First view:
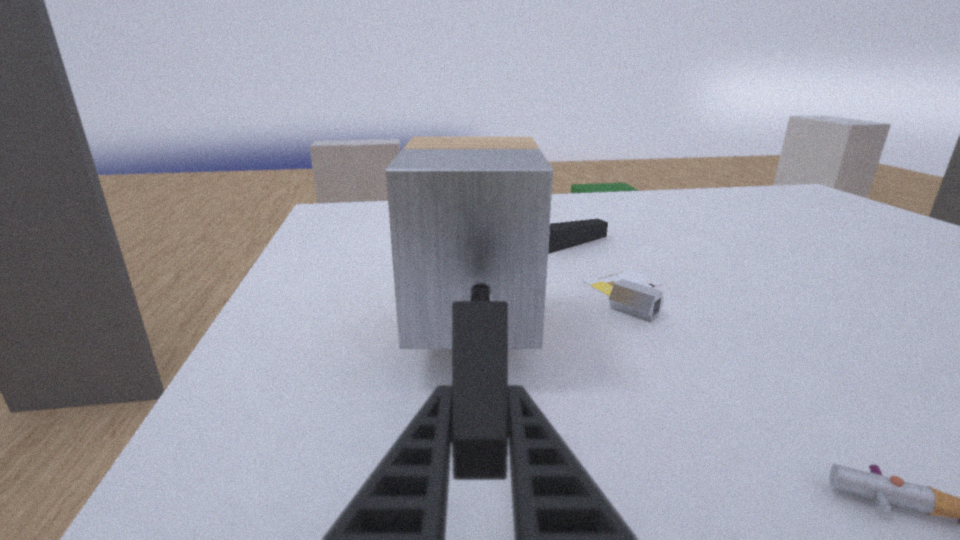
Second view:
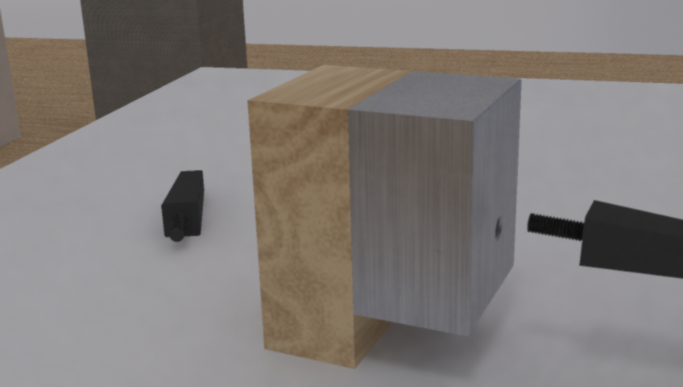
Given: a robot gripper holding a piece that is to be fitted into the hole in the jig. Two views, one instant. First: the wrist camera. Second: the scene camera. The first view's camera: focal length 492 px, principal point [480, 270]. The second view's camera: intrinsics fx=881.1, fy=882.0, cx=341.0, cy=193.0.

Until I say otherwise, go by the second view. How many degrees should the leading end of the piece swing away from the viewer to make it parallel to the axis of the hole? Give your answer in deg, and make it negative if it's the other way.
+1
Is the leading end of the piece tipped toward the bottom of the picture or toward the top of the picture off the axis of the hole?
up
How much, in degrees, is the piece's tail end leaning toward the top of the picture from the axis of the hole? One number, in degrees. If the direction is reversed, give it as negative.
-2
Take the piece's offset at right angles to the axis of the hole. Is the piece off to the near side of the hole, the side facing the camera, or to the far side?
near
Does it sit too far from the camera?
No.
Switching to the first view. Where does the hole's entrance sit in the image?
[480, 293]
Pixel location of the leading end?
[480, 296]
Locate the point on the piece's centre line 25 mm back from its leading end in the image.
[480, 329]
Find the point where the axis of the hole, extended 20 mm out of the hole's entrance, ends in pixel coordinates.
[480, 315]
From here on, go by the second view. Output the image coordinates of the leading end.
[529, 222]
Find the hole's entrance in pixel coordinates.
[498, 228]
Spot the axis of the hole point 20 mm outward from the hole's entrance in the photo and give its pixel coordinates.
[549, 235]
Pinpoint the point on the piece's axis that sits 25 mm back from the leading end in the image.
[595, 233]
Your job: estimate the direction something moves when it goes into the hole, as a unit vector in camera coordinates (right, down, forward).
[-0.91, -0.12, 0.40]
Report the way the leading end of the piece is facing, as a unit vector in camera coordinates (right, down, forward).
[-0.91, -0.16, 0.39]
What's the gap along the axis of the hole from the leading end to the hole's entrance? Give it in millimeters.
12.0 mm
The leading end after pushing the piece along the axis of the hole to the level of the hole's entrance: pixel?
[498, 218]
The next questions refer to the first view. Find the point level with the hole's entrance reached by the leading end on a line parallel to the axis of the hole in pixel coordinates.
[480, 283]
